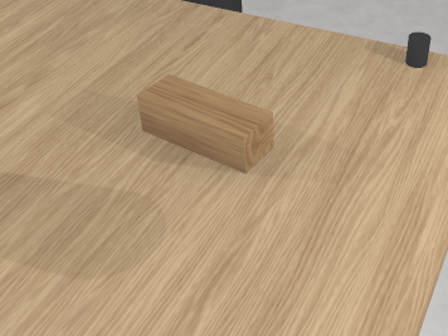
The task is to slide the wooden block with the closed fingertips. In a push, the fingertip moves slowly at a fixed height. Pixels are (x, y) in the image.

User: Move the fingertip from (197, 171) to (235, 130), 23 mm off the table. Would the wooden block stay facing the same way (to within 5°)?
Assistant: No.
